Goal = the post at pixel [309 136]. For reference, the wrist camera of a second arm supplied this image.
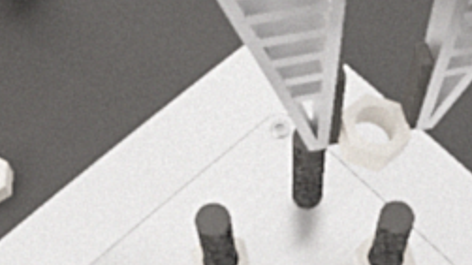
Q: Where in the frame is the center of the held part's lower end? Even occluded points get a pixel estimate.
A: (368, 141)
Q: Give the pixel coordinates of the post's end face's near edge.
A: (307, 151)
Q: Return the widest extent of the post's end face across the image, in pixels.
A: 36 px
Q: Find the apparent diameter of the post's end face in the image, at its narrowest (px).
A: 31 px
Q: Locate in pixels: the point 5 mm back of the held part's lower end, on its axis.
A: (374, 128)
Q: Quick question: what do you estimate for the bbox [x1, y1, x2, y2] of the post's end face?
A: [292, 120, 327, 151]
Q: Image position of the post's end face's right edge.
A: (327, 137)
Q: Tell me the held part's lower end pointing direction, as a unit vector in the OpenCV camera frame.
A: [-0.14, 0.45, 0.88]
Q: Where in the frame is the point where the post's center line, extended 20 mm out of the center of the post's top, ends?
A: (311, 86)
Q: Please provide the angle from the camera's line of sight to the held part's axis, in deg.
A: 34°
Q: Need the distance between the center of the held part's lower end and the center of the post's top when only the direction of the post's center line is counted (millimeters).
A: 10.1 mm
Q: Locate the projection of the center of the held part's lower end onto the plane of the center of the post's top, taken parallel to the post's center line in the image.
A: (364, 164)
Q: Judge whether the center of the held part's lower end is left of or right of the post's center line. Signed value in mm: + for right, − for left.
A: 12.2
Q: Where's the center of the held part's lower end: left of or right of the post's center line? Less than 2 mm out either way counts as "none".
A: Right
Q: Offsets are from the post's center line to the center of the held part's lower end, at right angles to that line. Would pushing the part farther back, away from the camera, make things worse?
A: No
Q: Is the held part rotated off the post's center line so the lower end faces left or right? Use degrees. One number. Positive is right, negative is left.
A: -9
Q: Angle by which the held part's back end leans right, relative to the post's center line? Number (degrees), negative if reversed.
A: 9
